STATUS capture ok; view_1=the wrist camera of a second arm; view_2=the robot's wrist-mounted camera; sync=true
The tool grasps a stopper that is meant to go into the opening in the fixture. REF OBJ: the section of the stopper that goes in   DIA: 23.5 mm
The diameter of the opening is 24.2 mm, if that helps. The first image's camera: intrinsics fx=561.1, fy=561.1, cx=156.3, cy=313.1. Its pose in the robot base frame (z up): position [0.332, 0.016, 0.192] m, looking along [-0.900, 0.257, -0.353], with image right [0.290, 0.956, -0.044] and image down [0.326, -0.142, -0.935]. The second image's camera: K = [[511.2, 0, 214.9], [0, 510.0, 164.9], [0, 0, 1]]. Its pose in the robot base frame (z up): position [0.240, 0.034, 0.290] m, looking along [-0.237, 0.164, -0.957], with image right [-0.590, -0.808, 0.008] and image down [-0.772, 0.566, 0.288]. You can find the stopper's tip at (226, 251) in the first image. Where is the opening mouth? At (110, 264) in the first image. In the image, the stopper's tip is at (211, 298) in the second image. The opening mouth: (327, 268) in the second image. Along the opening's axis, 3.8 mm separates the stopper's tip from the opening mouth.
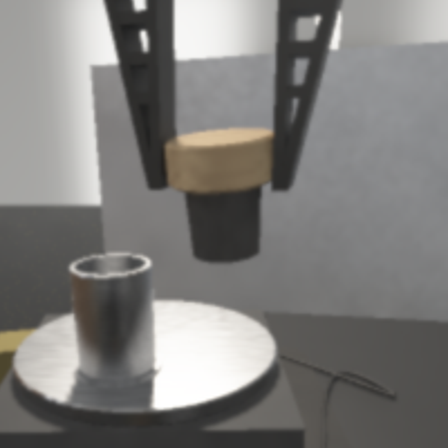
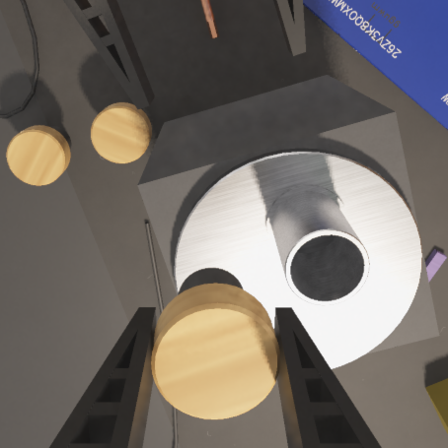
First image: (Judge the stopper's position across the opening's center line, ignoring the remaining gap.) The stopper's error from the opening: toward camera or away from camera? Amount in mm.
Toward camera, 4 mm.

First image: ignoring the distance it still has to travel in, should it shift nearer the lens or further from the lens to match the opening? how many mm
further from the lens, 4 mm

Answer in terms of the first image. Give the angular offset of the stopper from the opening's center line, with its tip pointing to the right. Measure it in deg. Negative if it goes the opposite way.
3

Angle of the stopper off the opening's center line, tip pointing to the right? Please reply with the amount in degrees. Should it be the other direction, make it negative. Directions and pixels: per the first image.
3

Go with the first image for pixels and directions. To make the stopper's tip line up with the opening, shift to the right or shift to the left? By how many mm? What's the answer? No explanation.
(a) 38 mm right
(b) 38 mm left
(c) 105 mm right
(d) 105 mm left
b

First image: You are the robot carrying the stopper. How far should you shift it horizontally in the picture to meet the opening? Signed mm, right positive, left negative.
-38 mm

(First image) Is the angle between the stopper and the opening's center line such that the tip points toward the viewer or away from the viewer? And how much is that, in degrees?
away, 4°

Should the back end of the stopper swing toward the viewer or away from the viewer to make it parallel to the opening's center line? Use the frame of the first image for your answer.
away
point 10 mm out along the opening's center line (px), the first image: (108, 235)
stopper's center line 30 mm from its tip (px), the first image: (220, 157)
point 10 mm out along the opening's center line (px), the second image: (334, 284)
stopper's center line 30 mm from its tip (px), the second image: (215, 351)
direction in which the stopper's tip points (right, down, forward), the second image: [-0.04, -0.21, 0.98]
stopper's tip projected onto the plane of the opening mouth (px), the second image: (211, 292)
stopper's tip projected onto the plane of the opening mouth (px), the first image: (226, 263)

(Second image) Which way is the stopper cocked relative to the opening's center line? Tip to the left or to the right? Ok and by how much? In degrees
left, 3°

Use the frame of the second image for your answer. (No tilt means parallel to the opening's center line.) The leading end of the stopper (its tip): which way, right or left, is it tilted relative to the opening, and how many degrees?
Left, 3°
